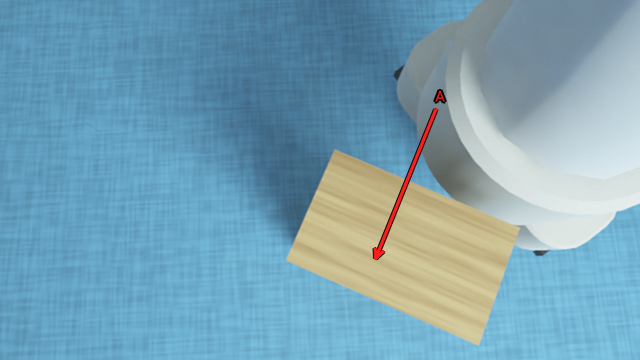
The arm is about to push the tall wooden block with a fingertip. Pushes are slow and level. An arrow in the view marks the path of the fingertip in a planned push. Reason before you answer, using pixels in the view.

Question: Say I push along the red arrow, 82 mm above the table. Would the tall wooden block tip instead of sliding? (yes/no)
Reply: Center of mass: [373, 249]
Path: [435, 109] to [375, 257]
The push is 82 mm up, and the edge of the base is 16 mm past the center of mass.
Tipping takes table friction over about 0.2, and most tables have more.
Answer: yes
